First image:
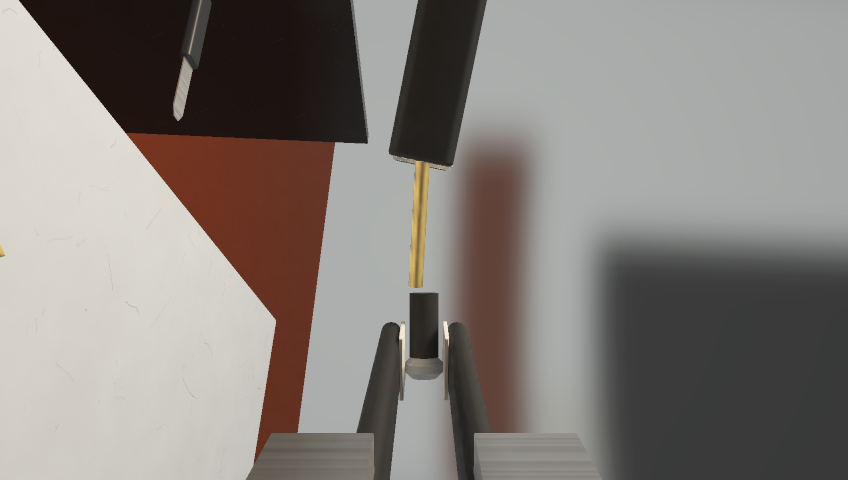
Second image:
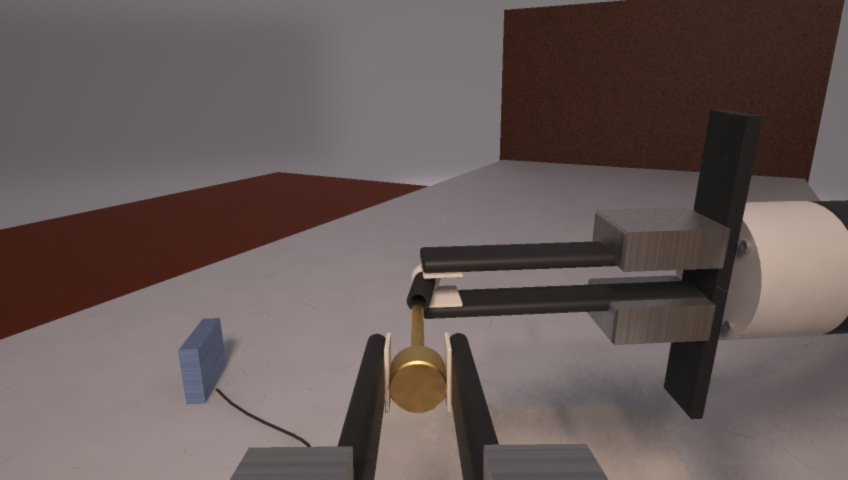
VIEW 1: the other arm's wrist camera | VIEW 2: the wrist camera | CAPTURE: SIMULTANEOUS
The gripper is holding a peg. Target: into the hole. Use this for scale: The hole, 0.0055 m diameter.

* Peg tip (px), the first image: x=415, y=286
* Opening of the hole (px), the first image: x=424, y=293
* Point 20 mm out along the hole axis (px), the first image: x=424, y=226
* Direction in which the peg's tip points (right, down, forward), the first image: [-0.06, 0.99, 0.09]
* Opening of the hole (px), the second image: x=418, y=301
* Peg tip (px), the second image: x=417, y=310
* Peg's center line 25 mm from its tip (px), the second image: x=417, y=341
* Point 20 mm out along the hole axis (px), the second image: x=410, y=328
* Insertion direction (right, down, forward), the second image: [0.13, -0.33, 0.94]
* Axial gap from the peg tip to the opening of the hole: 1.9 mm
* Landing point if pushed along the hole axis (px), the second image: x=418, y=307
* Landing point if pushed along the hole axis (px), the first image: x=415, y=293
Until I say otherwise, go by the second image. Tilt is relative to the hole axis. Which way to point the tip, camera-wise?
Toward the camera.
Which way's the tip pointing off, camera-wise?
Away from the camera.
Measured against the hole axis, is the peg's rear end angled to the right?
Yes
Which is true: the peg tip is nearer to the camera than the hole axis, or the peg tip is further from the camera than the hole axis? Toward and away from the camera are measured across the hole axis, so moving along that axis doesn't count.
Further
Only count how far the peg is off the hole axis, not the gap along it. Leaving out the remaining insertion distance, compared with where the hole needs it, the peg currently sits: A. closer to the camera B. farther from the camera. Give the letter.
B
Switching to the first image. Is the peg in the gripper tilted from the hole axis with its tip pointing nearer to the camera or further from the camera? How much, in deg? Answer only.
8° further
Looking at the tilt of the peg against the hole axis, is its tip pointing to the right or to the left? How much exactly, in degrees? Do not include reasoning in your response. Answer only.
3° left
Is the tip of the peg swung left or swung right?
It's swung left.
